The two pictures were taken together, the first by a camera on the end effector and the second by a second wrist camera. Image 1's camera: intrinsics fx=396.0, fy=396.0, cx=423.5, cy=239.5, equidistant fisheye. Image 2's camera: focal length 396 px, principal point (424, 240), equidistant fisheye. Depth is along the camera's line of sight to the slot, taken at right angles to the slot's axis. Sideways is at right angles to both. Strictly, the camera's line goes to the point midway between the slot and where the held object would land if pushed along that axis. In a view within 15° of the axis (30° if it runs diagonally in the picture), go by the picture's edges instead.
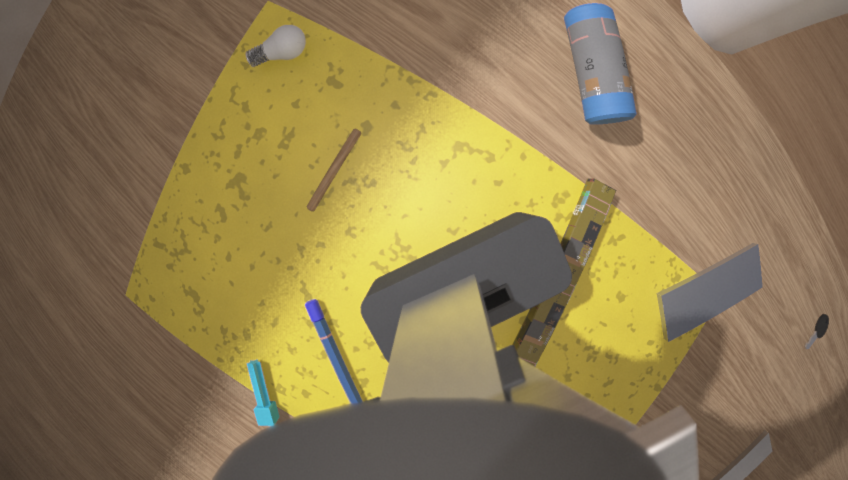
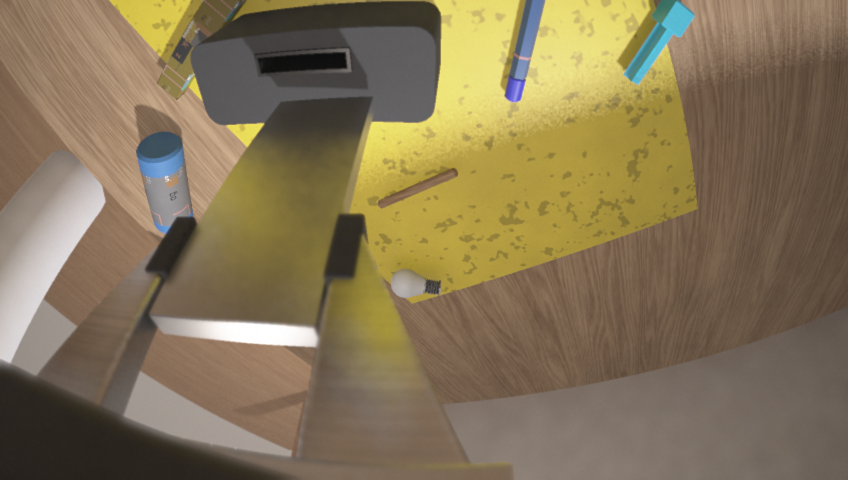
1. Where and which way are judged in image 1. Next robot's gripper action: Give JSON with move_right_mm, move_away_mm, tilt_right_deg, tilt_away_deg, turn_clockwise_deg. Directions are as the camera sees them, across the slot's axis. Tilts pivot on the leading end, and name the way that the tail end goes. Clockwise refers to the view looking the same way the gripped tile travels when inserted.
{"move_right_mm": 12.8, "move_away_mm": 13.6, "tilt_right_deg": 4, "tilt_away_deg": -5, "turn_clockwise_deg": 0}
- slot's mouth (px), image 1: (474, 310)
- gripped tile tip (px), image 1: (441, 295)
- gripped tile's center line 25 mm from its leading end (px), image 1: (441, 318)
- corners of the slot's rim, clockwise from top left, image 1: (436, 319), (505, 287), (510, 299), (442, 331)
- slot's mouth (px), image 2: (300, 62)
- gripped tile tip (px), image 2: (326, 106)
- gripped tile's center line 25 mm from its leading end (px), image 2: (311, 136)
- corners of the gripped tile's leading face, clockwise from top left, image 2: (280, 101), (373, 96), (374, 111), (283, 116)
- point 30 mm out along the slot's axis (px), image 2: (269, 98)
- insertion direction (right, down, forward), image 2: [0.09, -0.73, 0.68]
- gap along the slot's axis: 7.6 mm
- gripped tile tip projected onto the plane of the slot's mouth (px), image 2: (332, 97)
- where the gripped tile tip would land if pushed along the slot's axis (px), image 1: (440, 291)
